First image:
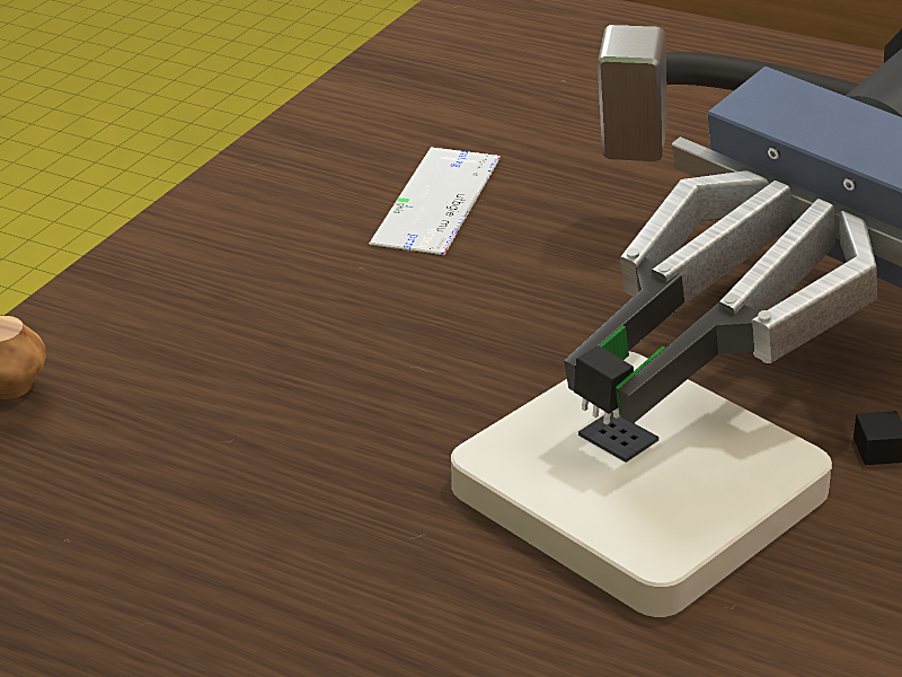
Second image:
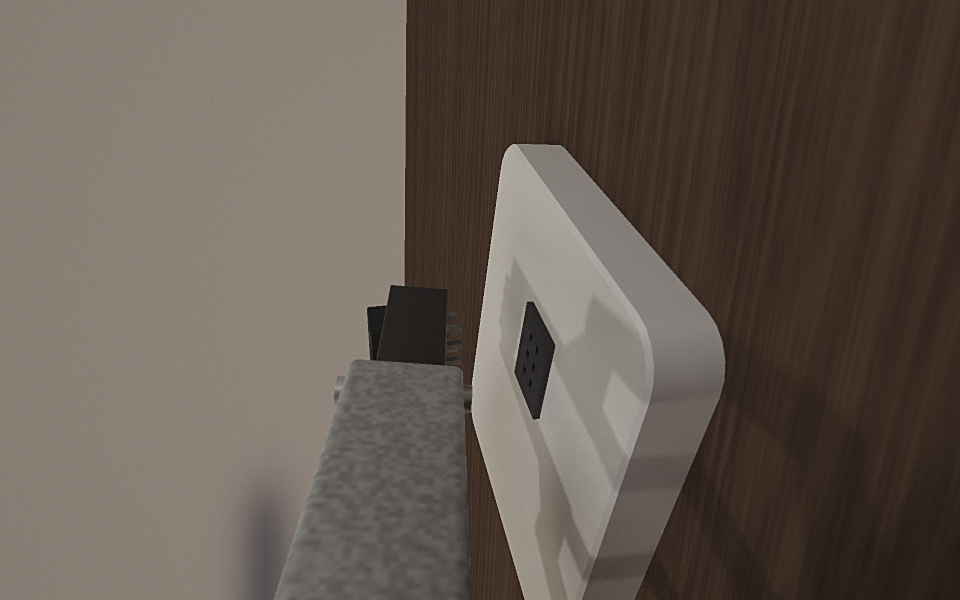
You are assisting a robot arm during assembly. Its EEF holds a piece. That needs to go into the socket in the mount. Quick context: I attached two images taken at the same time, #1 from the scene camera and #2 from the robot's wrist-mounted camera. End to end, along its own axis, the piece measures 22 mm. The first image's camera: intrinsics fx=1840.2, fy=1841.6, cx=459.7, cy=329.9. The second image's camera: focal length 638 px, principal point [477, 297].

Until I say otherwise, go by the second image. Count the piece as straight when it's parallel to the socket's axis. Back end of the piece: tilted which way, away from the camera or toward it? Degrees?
Away from the camera, 2.2°

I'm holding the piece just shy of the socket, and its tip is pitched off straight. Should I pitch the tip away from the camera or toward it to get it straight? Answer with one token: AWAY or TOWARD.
AWAY

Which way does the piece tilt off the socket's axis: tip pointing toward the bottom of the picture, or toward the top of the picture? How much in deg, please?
2.9° up

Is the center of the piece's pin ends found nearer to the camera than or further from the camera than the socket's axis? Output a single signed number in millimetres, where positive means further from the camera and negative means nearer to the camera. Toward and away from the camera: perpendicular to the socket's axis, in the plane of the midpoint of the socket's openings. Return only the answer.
+8.7

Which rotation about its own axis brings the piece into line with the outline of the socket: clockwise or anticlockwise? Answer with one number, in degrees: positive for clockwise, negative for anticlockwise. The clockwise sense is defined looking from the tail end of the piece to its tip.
0.0
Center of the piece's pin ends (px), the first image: [600, 412]
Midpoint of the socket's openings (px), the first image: [618, 434]
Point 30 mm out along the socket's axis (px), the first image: [620, 364]
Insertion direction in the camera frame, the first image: [0.02, 0.83, 0.56]
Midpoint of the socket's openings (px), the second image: [529, 360]
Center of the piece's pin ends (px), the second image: [459, 338]
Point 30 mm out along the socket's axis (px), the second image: [407, 367]
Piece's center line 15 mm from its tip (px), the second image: [399, 344]
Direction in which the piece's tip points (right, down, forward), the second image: [0.98, -0.08, 0.20]
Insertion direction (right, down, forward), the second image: [0.97, -0.03, 0.24]
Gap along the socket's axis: 15.4 mm
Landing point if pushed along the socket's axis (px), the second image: [517, 335]
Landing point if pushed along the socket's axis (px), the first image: [599, 448]
